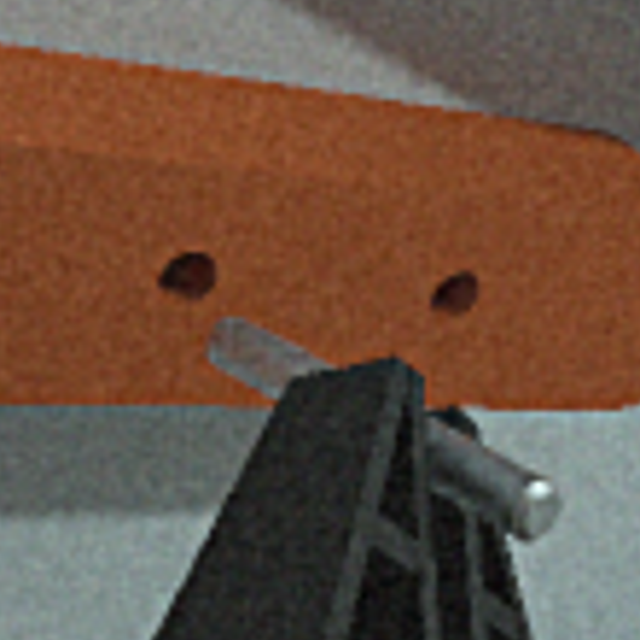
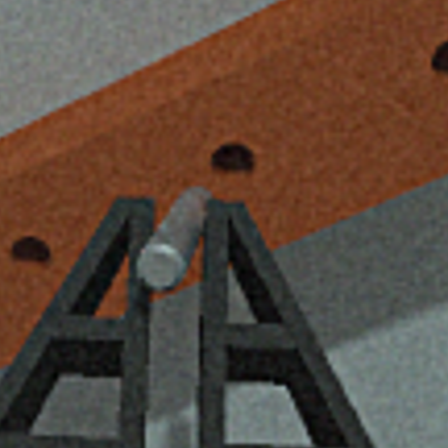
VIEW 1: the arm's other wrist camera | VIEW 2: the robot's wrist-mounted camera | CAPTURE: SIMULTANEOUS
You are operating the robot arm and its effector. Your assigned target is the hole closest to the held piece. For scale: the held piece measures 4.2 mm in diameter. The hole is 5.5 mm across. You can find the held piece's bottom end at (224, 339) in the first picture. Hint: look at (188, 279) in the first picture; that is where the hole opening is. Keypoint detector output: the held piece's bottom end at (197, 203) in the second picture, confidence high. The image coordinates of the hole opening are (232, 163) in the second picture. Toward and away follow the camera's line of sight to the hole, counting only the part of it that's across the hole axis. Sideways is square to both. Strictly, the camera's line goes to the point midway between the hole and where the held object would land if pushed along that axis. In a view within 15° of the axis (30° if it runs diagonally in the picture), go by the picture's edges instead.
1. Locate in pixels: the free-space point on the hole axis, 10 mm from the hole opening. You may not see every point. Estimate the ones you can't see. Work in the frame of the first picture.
(239, 348)

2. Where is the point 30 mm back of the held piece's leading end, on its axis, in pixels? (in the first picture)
(492, 487)

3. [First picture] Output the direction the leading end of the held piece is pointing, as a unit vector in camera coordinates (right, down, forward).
[-0.63, -0.29, 0.72]

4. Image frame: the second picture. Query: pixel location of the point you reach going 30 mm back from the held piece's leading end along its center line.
(165, 259)

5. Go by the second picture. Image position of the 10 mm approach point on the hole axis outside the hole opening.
(230, 199)

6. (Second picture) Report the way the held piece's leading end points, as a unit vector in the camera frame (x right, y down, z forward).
[0.12, -0.11, 0.99]

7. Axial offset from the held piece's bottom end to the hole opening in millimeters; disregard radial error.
12.0 mm

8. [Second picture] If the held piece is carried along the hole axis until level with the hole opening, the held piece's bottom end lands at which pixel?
(201, 159)

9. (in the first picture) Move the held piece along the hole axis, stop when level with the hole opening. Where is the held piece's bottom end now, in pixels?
(162, 256)

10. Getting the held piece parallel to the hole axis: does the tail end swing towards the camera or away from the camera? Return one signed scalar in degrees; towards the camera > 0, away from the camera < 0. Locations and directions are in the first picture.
-6

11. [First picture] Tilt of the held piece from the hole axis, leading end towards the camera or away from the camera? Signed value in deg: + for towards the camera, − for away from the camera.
-6

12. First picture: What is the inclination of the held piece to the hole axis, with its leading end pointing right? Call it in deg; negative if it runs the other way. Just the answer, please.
-16

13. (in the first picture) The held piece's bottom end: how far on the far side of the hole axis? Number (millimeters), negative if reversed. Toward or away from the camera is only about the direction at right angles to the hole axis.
-3.7
